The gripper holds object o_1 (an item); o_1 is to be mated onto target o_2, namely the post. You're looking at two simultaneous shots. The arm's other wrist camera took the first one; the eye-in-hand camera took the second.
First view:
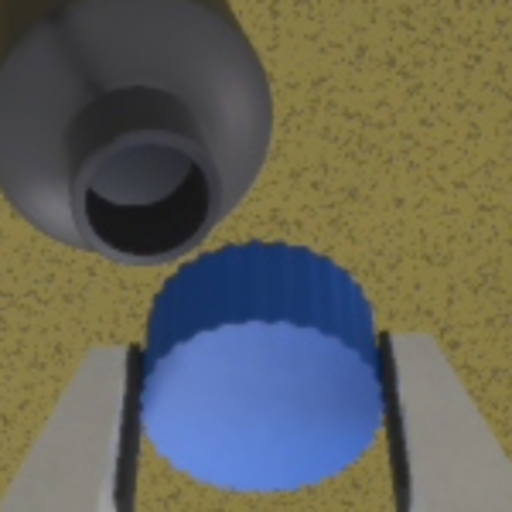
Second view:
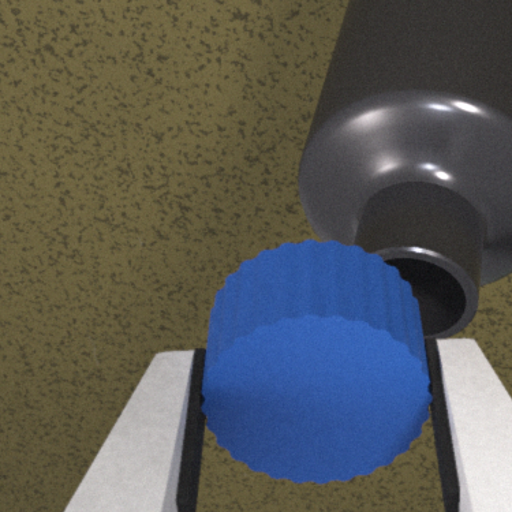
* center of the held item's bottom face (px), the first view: [260, 329]
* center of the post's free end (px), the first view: [147, 201]
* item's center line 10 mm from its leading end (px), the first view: [261, 397]
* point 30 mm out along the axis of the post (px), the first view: [188, 359]
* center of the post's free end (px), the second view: [410, 298]
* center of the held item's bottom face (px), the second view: [315, 324]
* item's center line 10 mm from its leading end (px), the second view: [316, 389]
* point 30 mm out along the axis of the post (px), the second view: [379, 507]
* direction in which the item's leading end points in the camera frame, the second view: [-0.01, -0.50, 0.86]
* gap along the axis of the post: 14.2 mm
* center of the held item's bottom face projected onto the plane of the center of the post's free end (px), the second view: [336, 238]
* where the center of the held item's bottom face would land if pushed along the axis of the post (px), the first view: [234, 260]

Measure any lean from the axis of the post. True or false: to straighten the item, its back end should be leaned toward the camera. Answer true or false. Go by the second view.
false

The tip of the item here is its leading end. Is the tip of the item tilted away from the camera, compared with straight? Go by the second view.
Yes

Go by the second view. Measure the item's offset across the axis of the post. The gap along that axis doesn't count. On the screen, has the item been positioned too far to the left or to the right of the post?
It has been positioned too far to the left.

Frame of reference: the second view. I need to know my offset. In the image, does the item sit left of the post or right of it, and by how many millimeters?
Left of it, 10.4 mm

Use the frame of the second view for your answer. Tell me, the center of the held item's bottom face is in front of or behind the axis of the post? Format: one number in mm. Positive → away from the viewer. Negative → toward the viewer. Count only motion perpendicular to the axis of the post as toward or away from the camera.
-7.6

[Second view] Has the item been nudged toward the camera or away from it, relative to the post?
Toward it

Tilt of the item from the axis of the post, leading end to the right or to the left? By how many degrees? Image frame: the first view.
12 deg right
